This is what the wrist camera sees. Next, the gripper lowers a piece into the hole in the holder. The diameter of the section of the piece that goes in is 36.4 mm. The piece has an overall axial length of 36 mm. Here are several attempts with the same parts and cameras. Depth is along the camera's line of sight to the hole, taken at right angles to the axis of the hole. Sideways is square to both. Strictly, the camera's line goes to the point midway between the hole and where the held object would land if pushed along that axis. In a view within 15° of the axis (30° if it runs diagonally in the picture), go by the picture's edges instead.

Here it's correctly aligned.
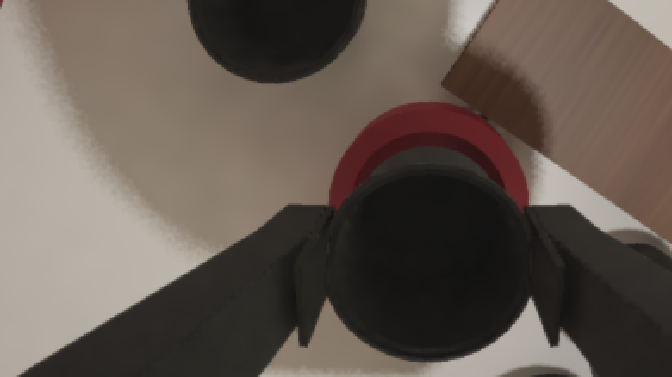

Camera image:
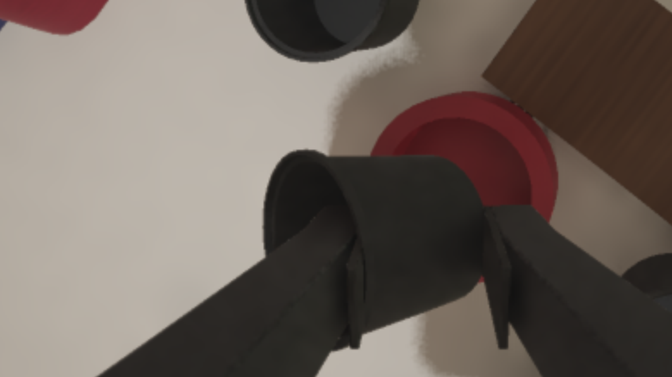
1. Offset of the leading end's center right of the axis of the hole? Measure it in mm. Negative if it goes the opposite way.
-0.4
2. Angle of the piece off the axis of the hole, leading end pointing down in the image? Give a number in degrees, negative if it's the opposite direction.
3
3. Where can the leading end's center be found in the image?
(434, 229)

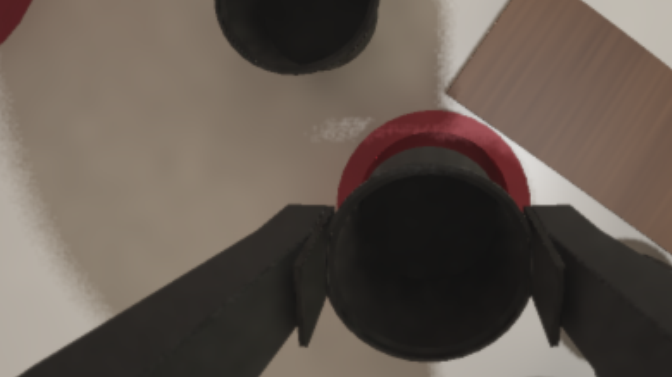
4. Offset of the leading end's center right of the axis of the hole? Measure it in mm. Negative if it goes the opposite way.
-1.4
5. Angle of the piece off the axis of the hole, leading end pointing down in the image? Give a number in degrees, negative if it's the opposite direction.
-7
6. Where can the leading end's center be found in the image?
(429, 216)

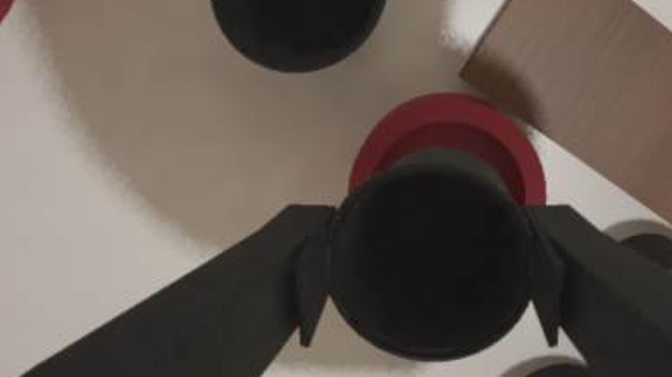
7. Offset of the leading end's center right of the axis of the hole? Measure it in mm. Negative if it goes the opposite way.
-2.2
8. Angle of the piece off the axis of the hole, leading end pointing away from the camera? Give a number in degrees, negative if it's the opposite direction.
1
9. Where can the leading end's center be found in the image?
(440, 217)

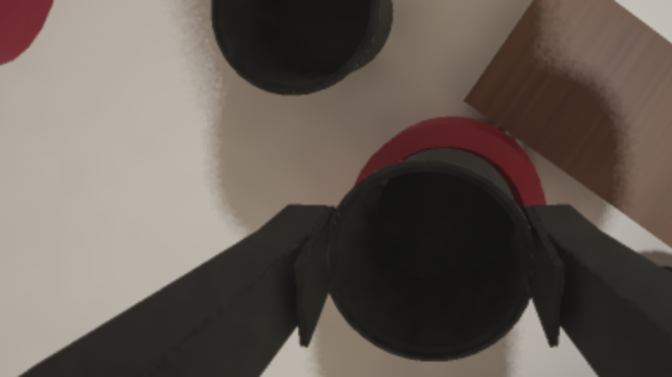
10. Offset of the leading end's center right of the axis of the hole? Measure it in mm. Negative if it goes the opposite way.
-1.1
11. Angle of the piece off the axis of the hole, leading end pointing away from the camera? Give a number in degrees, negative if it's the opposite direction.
0
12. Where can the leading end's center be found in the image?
(444, 218)

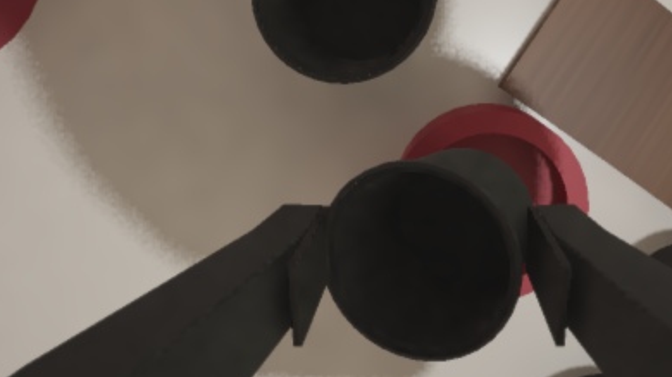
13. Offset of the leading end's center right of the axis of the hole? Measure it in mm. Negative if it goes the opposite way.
-7.1
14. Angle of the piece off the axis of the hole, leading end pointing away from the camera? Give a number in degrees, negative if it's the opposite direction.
6
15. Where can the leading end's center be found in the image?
(464, 218)

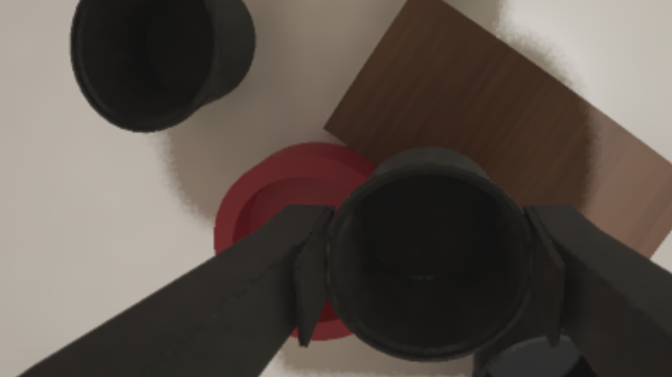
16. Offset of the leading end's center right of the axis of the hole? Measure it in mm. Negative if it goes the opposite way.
25.6
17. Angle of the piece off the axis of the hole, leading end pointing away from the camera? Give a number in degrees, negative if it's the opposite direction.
1
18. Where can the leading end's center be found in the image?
(429, 216)

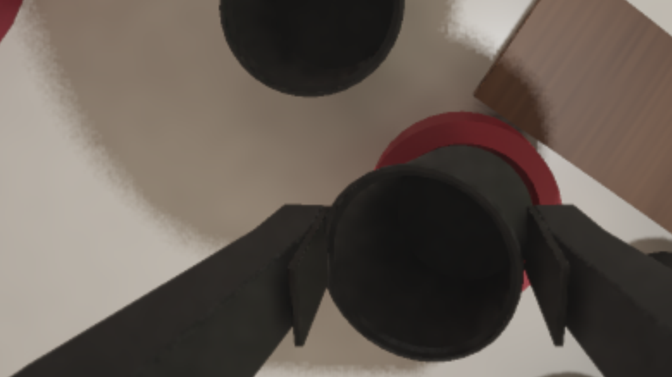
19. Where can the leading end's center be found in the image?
(462, 215)
